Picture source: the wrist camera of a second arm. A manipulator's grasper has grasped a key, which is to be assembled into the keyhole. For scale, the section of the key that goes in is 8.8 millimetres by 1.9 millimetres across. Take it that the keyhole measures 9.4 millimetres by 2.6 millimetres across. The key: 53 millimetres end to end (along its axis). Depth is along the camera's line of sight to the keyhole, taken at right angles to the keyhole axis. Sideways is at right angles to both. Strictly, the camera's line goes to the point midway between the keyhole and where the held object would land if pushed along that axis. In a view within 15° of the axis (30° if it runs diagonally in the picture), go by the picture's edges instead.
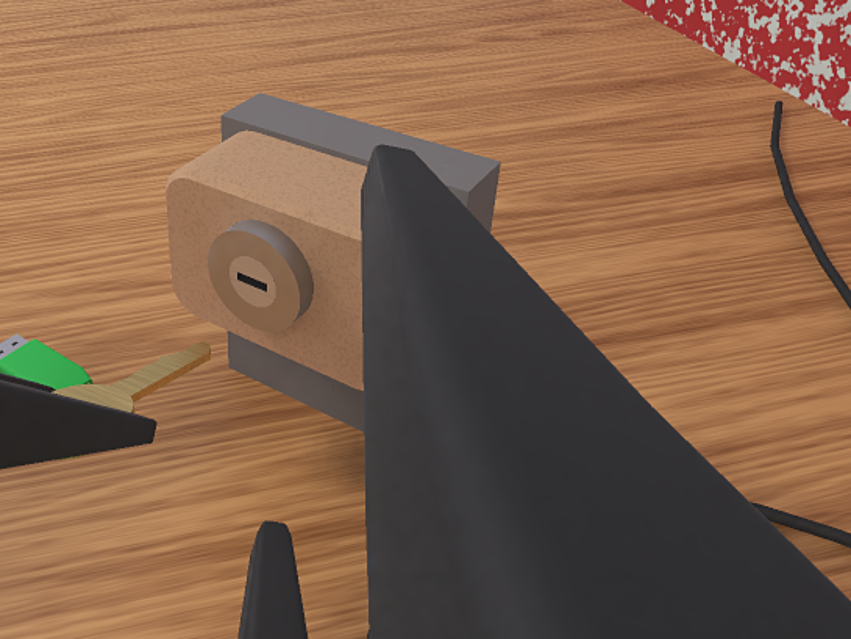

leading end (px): x=206, y=346
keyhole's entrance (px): x=252, y=282
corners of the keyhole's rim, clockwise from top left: x=237, y=271, x=267, y=284, x=267, y=292, x=237, y=279
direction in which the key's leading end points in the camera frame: [0.68, -0.31, 0.66]
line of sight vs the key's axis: 54°
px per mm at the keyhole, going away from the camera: 2.6
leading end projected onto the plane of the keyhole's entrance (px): x=260, y=301
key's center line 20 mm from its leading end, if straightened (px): x=151, y=391
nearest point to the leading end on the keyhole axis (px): x=197, y=325
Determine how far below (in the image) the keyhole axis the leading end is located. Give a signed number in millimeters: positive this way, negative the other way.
5.2
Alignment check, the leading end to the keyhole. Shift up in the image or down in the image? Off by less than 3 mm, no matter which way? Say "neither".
up
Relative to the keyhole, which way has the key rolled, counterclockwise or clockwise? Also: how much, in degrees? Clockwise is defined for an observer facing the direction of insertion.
13° counterclockwise
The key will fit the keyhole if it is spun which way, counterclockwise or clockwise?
clockwise
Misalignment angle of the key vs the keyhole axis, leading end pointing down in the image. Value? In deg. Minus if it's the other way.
9
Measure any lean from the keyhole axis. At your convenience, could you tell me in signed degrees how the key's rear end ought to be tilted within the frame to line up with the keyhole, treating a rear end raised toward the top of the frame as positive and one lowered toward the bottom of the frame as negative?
-9°
